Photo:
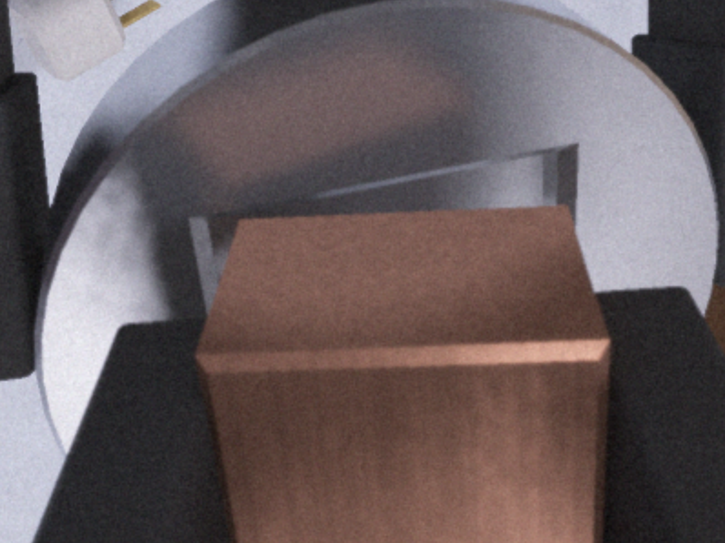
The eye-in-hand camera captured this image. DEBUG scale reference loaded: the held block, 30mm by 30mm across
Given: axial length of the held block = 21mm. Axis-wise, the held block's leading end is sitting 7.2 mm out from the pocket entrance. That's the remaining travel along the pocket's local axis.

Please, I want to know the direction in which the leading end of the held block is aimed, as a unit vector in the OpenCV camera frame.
[0.03, -0.40, 0.91]

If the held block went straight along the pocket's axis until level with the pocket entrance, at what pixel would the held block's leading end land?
(391,295)

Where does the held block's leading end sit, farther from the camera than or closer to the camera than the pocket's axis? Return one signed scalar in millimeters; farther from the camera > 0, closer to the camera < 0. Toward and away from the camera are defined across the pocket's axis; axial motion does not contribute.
-6

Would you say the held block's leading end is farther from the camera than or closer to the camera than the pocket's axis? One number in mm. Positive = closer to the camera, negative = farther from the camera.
+6

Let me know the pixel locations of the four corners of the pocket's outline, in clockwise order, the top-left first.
(208,229), (564,158), (557,420), (257,498)

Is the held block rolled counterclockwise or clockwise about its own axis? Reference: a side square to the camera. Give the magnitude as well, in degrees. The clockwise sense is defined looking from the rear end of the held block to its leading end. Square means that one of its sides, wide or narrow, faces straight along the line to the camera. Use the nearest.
Counterclockwise, 3°

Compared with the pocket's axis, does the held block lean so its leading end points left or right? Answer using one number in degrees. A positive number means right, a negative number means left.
+15

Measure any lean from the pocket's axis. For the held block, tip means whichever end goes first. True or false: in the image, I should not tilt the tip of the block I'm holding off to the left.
False

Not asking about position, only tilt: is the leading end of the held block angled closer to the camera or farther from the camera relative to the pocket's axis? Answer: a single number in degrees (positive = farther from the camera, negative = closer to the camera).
+7

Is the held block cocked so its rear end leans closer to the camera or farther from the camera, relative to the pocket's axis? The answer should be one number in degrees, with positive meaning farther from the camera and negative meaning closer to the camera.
-7

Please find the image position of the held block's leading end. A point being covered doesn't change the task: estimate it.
(411,339)

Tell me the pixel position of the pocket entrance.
(403,336)

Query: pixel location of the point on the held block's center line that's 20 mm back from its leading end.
(411,500)

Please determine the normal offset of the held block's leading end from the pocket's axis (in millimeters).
6 mm
